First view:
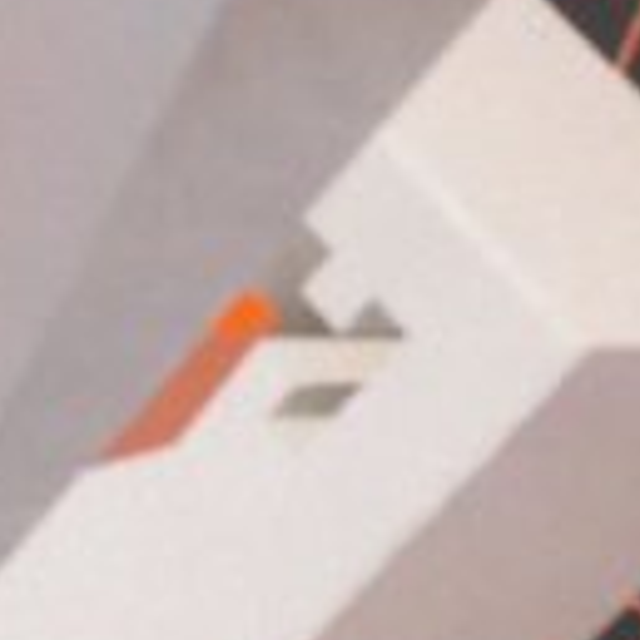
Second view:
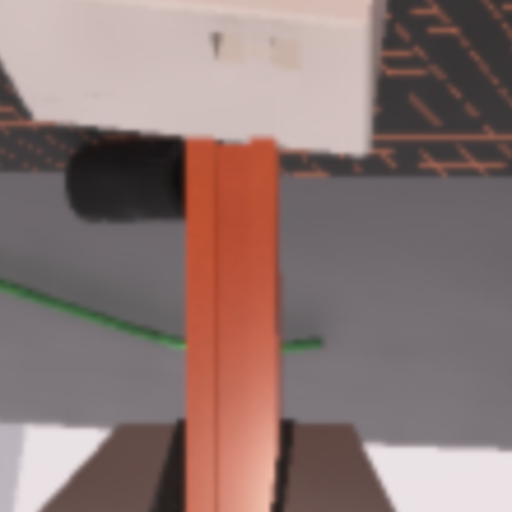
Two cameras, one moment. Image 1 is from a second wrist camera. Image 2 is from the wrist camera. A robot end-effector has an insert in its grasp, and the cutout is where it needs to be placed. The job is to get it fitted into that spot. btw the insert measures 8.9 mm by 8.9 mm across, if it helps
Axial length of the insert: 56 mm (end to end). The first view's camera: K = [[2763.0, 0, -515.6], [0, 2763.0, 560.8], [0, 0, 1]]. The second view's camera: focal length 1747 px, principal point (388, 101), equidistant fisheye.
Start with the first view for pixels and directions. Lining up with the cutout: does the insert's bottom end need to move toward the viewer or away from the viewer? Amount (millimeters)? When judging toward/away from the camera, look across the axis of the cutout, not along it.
0.6 mm toward
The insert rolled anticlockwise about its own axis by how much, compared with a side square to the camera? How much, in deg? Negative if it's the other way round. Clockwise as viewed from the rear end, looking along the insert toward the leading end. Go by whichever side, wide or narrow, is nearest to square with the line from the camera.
+34.9
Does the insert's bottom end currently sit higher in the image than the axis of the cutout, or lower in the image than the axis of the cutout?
higher
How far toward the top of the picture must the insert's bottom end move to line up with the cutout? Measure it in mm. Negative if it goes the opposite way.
-0.6
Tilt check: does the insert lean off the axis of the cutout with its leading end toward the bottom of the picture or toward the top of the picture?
up
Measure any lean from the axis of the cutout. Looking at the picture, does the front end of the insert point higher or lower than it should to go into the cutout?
higher
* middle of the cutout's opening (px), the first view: (298, 336)
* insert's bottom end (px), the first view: (167, 322)
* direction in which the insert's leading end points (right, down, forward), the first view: [0.73, -0.19, 0.66]
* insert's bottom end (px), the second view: (234, 147)
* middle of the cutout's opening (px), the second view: (256, 51)
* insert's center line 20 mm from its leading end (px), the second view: (234, 341)
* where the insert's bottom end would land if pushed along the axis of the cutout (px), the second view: (248, 50)
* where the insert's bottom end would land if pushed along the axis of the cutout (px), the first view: (288, 324)
